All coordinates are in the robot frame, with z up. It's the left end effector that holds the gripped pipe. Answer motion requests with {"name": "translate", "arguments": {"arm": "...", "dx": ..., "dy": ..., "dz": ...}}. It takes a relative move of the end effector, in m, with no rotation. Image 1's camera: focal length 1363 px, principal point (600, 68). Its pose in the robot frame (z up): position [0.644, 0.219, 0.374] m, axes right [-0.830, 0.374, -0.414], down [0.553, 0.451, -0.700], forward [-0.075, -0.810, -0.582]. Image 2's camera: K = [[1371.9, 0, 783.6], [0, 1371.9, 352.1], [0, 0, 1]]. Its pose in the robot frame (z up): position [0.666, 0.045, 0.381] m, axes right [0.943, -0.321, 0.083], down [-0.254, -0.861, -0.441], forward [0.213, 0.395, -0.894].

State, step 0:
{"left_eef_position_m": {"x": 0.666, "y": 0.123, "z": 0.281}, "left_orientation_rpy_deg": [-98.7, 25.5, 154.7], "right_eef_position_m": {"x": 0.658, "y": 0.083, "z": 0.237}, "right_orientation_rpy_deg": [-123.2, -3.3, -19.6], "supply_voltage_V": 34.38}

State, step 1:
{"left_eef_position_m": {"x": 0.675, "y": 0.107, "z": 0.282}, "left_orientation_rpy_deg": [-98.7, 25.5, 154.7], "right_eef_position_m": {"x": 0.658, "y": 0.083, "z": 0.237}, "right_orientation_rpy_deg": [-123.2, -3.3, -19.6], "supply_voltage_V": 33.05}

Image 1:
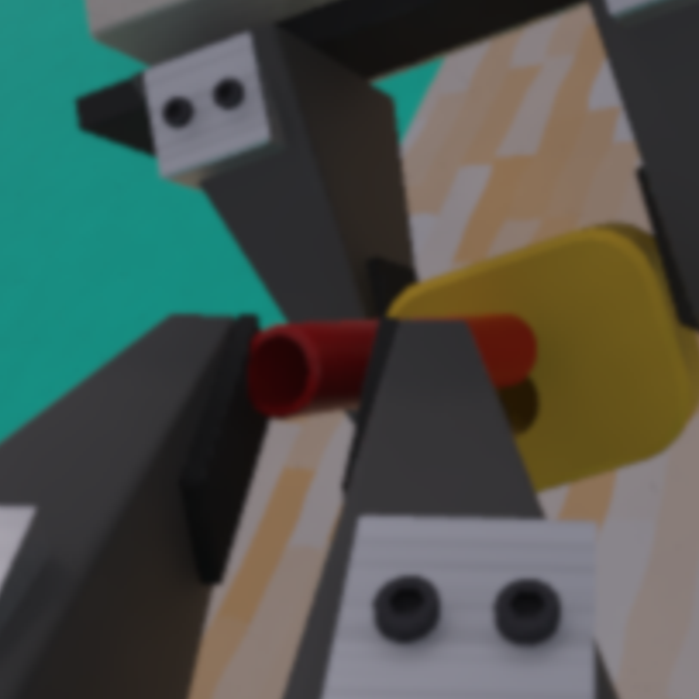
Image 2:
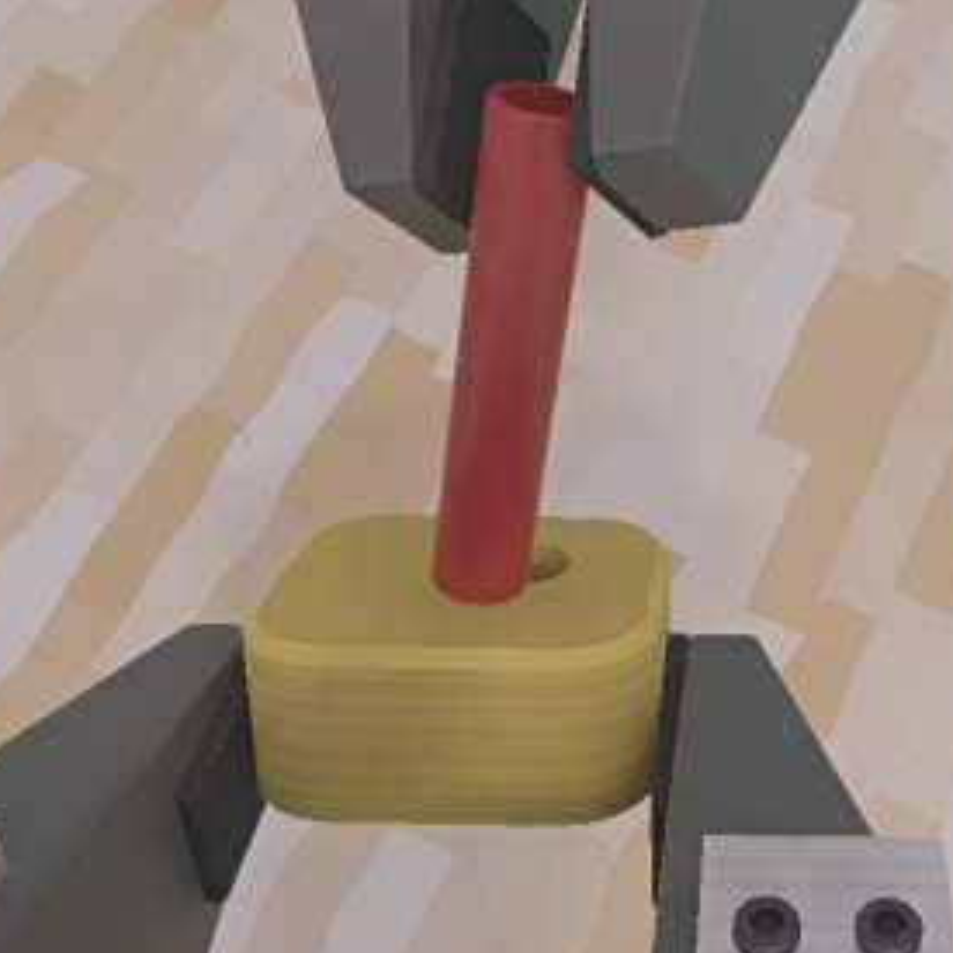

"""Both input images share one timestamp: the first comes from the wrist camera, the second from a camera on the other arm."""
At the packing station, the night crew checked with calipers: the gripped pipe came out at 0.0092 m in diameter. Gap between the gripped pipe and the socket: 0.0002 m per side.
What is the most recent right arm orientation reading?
[-123.2, -3.3, -19.6]

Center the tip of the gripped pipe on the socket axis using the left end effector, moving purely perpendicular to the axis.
{"name": "translate", "arguments": {"arm": "left", "dx": 0.004, "dy": 0.003, "dz": -0.005}}
